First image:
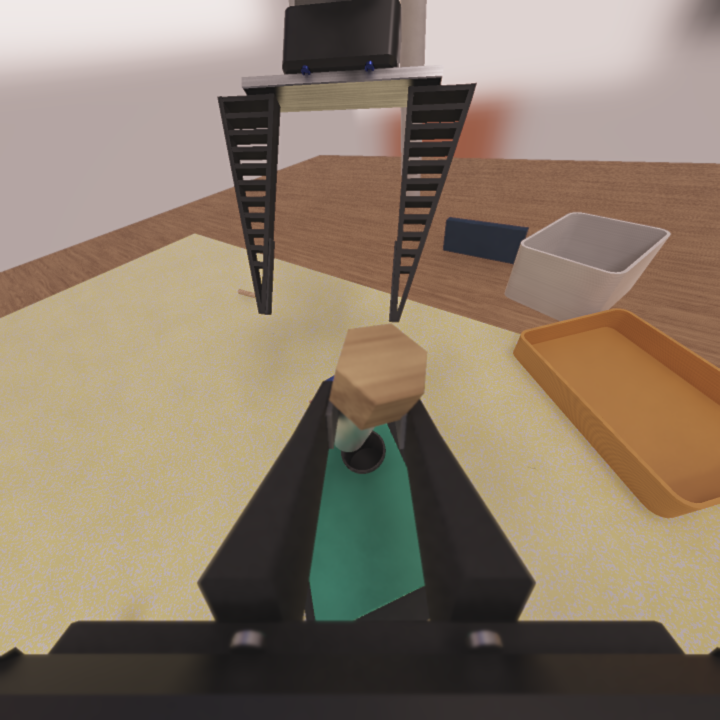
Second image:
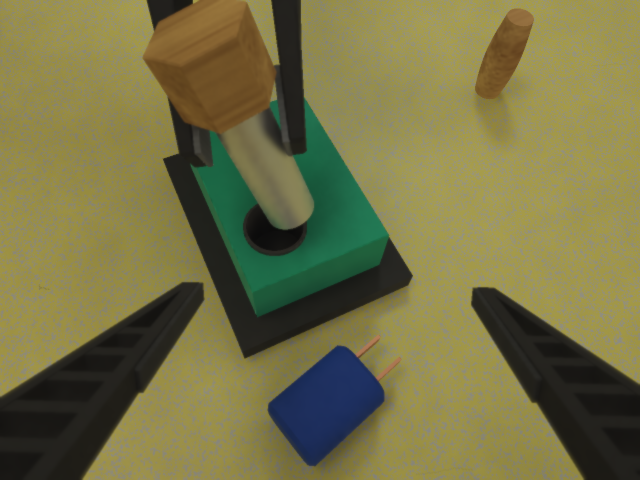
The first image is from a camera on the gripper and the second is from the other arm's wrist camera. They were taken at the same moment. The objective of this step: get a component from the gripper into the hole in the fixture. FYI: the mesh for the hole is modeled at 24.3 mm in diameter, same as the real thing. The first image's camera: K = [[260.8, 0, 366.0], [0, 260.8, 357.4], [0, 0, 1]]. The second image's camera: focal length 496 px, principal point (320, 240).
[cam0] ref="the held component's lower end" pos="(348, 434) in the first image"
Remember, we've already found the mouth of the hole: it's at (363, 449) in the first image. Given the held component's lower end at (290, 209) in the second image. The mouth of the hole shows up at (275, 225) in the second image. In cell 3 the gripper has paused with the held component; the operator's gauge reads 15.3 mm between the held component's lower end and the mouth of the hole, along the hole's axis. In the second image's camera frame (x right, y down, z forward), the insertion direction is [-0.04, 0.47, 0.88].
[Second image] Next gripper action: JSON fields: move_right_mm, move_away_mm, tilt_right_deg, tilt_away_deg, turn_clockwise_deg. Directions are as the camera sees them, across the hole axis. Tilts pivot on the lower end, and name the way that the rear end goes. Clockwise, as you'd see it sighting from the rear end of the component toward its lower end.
{"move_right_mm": -6.6, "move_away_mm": 2.1, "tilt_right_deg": 18, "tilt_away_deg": -9, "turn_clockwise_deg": 0}
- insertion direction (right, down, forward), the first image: [0.11, 0.67, 0.73]
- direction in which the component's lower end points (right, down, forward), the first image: [-0.20, 0.54, 0.82]
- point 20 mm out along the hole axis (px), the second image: (273, 199)
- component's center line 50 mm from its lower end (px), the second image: (238, 112)
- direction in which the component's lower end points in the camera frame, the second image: [0.28, 0.56, 0.78]
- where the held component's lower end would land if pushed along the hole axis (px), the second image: (291, 228)
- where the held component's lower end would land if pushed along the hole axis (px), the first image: (352, 446)
